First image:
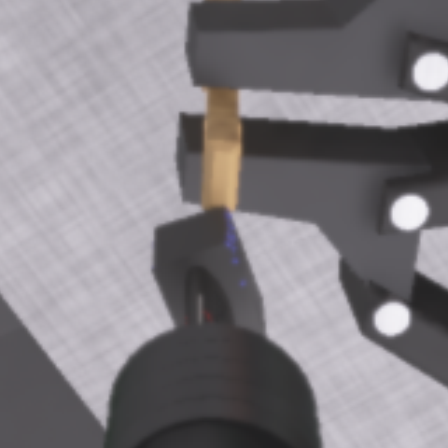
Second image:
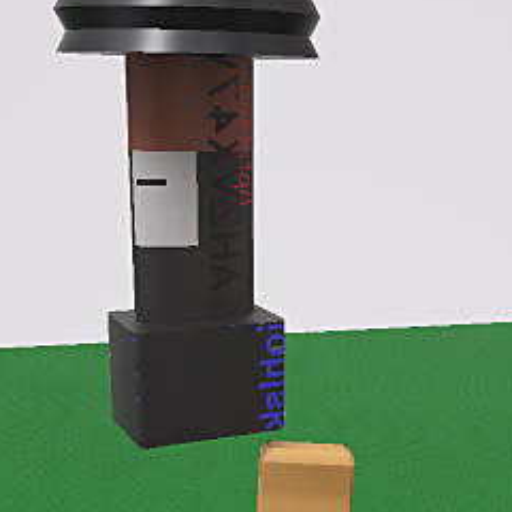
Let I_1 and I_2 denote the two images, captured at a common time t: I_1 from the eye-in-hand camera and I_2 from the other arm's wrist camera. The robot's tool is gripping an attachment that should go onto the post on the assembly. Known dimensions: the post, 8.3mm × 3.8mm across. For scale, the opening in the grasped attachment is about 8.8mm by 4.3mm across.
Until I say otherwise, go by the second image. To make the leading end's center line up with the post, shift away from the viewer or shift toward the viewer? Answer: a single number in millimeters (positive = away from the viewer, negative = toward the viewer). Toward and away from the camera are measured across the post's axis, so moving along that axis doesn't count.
-0.4
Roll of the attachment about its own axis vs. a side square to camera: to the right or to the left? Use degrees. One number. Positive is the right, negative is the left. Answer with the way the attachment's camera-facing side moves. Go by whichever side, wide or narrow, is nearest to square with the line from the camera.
19.6
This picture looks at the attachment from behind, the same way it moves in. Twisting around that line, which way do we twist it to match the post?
Clockwise.
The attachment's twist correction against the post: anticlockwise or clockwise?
The twist correction is clockwise.
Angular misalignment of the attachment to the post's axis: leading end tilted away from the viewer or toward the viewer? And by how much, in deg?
1.6° away
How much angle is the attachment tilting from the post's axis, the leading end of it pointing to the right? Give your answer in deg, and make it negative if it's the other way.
3.1
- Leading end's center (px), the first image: (209, 264)
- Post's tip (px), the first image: (220, 179)
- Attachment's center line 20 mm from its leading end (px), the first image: (211, 359)
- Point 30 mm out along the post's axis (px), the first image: (219, 299)
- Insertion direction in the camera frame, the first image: [-0.01, -0.38, 0.92]
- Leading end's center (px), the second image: (197, 425)
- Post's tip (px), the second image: (307, 446)
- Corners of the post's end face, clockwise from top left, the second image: (267, 439), (346, 443), (349, 453), (267, 449)
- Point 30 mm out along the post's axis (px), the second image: (334, 87)
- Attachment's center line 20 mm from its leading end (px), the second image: (193, 191)
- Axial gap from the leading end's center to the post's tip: 1.3 mm
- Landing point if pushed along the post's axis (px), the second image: (197, 438)
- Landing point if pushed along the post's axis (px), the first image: (209, 259)
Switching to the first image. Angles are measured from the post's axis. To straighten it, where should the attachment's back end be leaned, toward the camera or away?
It should be leaned toward the camera.
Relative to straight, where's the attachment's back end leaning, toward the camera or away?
It's leaning away from the camera.
